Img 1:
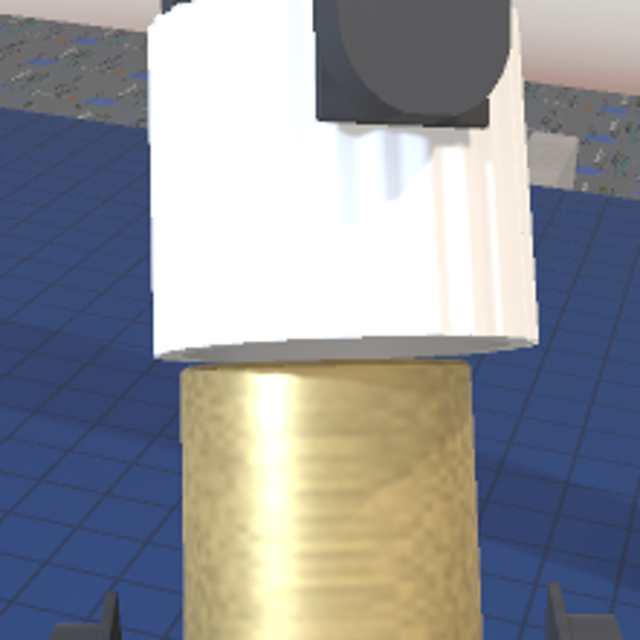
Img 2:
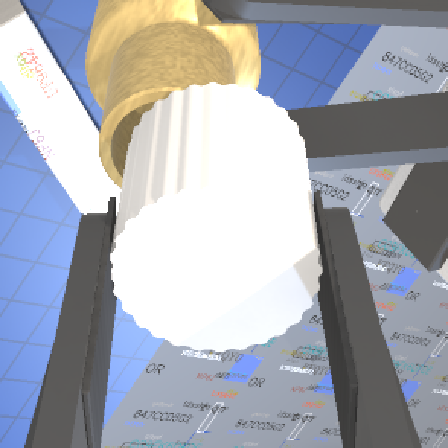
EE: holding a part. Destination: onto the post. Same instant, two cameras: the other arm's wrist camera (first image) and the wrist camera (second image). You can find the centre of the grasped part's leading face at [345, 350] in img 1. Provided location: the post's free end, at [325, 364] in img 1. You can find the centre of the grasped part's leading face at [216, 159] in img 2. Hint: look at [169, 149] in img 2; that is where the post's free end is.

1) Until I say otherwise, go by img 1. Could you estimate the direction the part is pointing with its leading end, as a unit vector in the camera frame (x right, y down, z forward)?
[0.03, 0.98, -0.19]

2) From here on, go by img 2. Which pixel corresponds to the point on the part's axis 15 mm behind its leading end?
[215, 230]

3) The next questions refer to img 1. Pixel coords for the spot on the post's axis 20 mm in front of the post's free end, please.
[317, 90]

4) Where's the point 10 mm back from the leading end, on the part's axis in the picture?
[339, 204]

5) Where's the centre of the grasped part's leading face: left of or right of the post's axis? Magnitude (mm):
1.5 mm right

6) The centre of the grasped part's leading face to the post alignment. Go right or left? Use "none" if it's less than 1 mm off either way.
left

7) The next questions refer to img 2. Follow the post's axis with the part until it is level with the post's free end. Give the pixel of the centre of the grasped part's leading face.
[216, 156]

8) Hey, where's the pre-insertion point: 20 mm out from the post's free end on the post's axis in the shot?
[164, 247]

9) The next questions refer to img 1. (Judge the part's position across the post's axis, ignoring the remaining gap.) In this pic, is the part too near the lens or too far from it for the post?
Too near

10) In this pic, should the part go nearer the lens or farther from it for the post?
Farther

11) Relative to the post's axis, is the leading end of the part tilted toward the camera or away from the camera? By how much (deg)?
1° toward

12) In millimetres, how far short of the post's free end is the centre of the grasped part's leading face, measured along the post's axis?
0.7 mm

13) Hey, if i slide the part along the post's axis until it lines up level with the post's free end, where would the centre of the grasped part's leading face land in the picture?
[345, 360]

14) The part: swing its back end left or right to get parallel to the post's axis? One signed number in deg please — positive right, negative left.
1

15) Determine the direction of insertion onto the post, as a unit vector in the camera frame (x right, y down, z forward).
[0.02, 0.98, -0.17]

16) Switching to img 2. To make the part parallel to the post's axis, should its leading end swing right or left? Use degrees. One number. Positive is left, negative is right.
1

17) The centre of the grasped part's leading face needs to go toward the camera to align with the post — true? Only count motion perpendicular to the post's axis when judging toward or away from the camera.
yes

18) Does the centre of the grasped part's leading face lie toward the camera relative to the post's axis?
no
